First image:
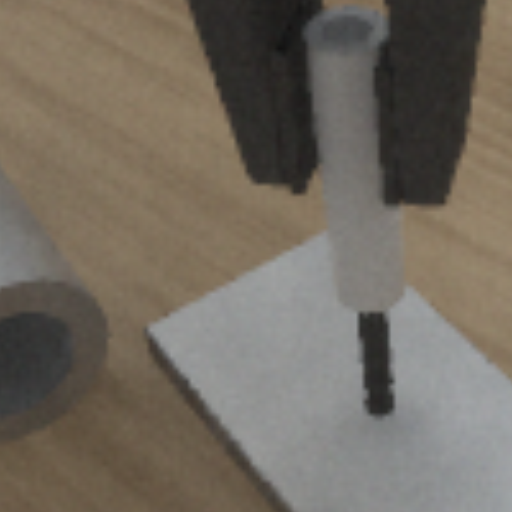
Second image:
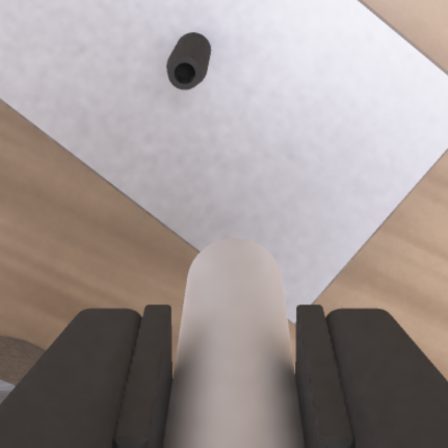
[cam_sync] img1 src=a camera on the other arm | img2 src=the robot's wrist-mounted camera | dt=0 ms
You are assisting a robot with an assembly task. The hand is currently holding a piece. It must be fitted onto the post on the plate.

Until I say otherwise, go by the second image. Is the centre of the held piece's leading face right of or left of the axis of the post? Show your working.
Leading end at (234, 282), post at (184, 73)
Gap along the axis ≈ 25.2 mm
Pushed straight on, it lands at (234, 213)
Its miss has a component of 49.1 px right
Scale that way ≈ 7.8 px/mm
Offset = 49.1 / 7.8 = 6.3 mm
Answer: Right
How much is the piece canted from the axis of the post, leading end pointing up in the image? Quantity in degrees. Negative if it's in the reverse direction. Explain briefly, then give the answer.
Leading end at (234, 282)
30 mm back along its center line: (234, 428)
If it were straight, that would be at (235, 429)
The difference has a component of 0.6 px up in the image
At about 12.62 px/mm, that's 0.6 / 12.62 = 0.0 mm
Its tail end leans asin(0.0 / 30) = 0° that way
Answer: 0
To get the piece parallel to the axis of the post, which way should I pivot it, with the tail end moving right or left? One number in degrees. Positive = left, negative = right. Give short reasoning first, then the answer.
Leading end at (234, 282)
30 mm back along its center line: (234, 428)
If it were straight, that would be at (235, 429)
The difference has a component of 1.1 px left
At about 13.78 px/mm, that's 1.1 / 13.78 = 0.1 mm
Its tail end leans asin(0.1 / 30) = 0° that way
Answer: 0
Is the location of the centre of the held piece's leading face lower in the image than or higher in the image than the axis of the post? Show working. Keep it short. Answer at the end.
Leading end at (234, 282), post at (184, 73)
Gap along the axis ≈ 25.2 mm
Pushed straight on, it lands at (234, 213)
Its miss has a component of 140.1 px down in the image
Scale that way ≈ 7.62 px/mm
Offset = 140.1 / 7.62 = 18.4 mm
Answer: Lower
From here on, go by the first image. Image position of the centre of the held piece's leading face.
(370, 288)
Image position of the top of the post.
(371, 307)
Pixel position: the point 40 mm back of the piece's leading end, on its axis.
(349, 51)
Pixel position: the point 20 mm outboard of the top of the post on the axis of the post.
(364, 219)
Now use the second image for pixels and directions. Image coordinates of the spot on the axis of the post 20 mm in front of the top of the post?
(175, 99)
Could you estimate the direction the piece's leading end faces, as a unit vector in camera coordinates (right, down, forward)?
[0.00, -0.20, 0.98]
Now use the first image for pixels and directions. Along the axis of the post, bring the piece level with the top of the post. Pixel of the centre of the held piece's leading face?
(379, 401)
